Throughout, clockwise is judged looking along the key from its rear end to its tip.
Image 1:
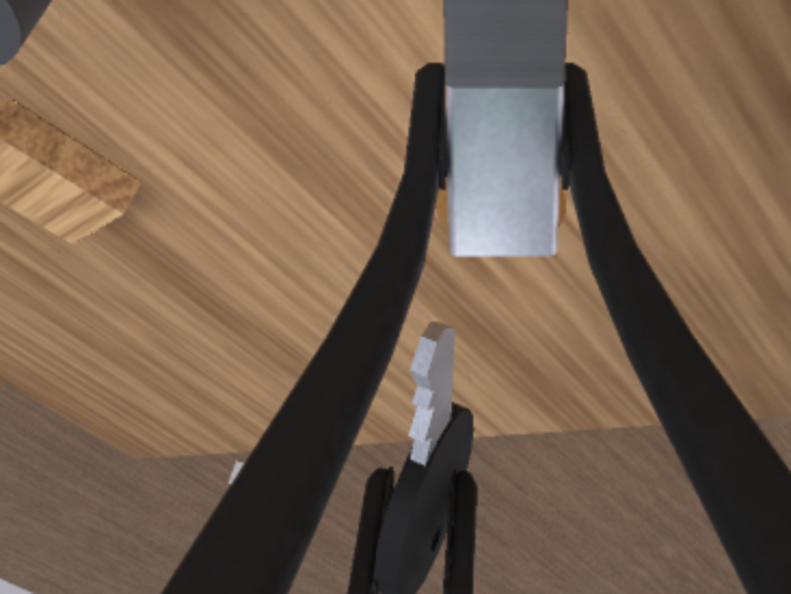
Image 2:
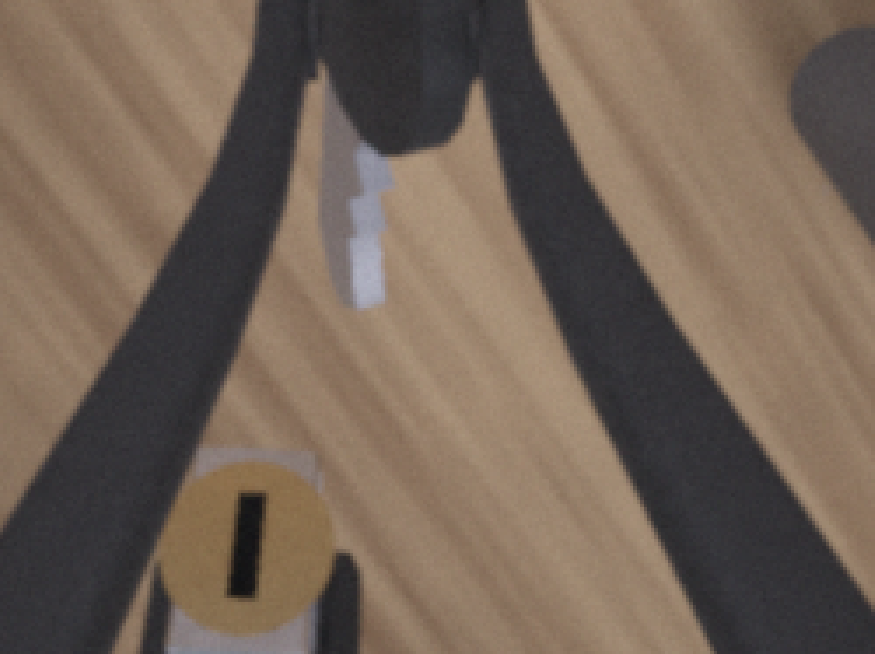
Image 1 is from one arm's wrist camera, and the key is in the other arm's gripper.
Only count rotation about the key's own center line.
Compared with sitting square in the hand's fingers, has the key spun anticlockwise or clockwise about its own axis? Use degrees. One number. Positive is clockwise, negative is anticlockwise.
-21
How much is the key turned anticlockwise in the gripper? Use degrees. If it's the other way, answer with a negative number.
+21
